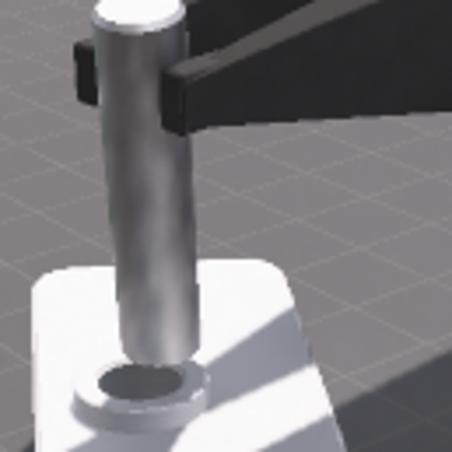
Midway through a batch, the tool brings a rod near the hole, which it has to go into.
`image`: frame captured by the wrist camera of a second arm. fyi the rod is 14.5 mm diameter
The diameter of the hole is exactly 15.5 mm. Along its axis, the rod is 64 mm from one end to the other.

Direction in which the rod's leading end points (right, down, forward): [0.06, 0.76, 0.65]
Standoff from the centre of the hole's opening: 6 mm
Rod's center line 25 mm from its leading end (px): (152, 226)
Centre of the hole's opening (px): (139, 377)
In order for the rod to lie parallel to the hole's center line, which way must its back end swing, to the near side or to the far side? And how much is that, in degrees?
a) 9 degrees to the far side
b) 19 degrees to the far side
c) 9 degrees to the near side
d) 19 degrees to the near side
a
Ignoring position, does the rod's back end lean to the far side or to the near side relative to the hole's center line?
Near side
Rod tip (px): (161, 347)
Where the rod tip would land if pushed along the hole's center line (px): (162, 379)
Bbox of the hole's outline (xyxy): [97, 358, 182, 398]
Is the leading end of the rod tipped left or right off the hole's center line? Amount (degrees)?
2 degrees right
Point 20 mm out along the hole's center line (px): (135, 276)
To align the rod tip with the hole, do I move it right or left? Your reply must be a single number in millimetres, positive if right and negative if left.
-4
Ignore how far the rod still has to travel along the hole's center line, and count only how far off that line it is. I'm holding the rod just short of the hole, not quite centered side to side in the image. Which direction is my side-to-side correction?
Leftward.
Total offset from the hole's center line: 4 mm
